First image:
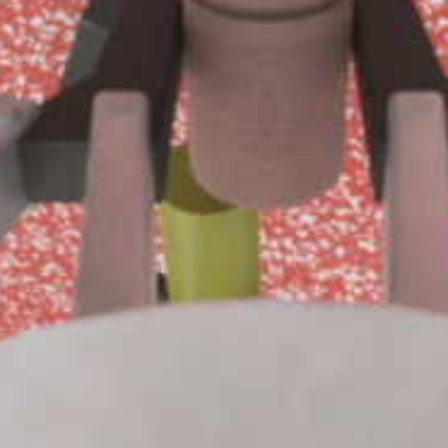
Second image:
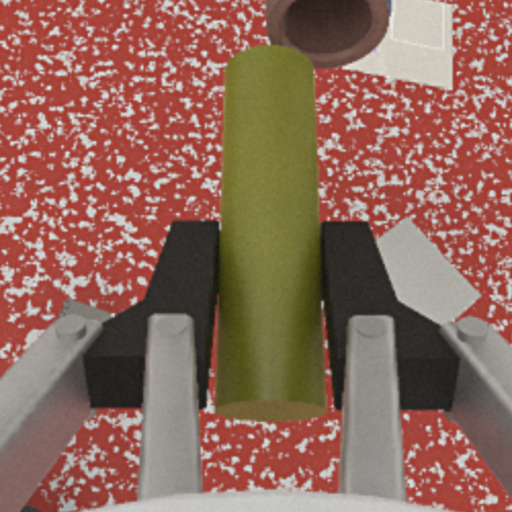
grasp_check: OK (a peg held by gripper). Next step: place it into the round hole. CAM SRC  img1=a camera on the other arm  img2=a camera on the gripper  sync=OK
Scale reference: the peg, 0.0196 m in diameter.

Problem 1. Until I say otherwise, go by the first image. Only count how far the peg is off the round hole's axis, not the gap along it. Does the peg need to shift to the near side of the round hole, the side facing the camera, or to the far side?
near

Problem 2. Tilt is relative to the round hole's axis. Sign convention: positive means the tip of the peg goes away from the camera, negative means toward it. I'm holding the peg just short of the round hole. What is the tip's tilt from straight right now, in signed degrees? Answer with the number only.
-6

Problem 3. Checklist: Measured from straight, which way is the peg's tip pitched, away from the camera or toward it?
The tip is pitched 6° toward the camera.

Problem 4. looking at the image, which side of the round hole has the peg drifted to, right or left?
left
